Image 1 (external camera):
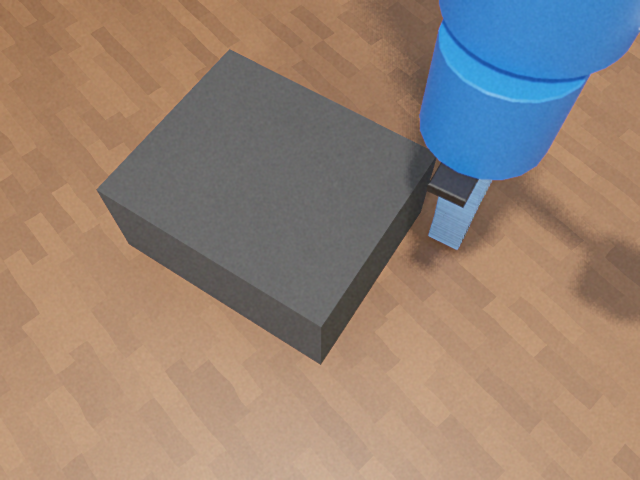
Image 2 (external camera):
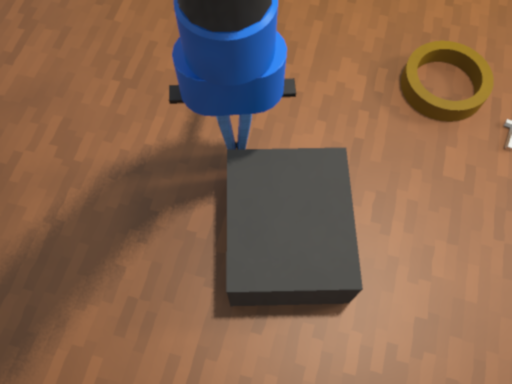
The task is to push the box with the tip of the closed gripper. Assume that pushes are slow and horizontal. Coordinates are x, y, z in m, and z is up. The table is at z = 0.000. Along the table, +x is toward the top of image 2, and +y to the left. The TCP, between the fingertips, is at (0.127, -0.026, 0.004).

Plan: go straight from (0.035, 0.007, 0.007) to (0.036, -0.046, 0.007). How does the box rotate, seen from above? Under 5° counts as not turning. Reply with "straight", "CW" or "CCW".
straight
